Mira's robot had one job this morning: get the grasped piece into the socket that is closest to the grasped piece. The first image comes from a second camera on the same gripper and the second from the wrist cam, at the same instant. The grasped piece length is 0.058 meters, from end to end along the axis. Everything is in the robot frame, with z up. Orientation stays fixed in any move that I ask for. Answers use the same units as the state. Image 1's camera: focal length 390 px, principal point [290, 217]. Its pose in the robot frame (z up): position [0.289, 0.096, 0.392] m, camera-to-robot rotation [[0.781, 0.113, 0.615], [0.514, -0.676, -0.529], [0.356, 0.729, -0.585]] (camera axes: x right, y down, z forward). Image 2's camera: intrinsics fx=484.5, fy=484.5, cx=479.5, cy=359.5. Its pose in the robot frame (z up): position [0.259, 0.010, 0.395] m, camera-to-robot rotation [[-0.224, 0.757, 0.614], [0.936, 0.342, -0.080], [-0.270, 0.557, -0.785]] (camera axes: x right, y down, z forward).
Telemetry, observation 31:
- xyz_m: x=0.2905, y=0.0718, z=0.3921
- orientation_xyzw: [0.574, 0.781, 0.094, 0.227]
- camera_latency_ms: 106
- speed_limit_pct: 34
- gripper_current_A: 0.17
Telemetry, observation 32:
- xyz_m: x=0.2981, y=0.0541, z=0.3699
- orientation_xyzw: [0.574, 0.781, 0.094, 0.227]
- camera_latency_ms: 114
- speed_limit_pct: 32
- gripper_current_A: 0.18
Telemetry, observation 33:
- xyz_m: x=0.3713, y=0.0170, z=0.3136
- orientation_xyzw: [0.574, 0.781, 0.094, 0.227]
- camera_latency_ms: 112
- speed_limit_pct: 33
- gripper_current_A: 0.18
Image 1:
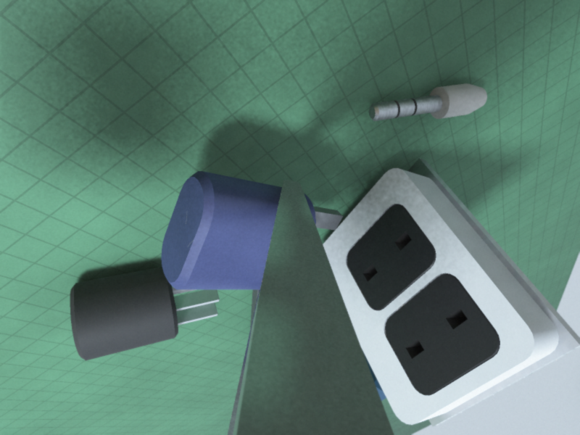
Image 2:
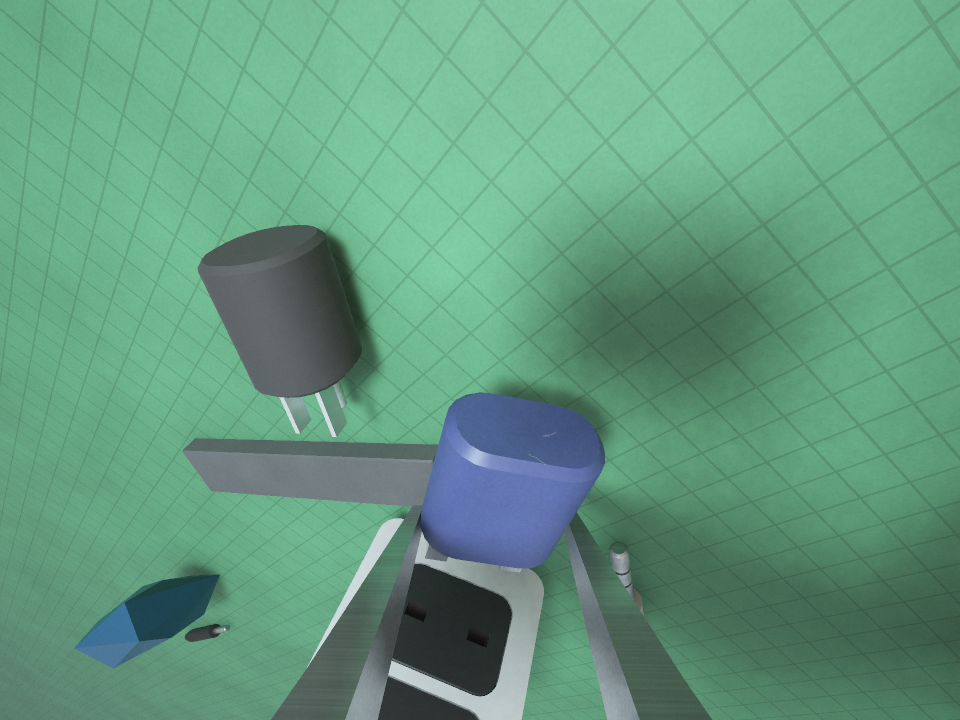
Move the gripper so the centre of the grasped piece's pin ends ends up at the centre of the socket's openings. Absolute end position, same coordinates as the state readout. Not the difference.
x=0.4054, y=0.0171, z=0.3180
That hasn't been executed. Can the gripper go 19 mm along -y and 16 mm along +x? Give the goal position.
x=0.3873, y=-0.0020, z=0.3136
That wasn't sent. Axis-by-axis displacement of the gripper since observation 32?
x=0.0732, y=-0.0371, z=-0.0563
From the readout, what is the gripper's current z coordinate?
0.3136
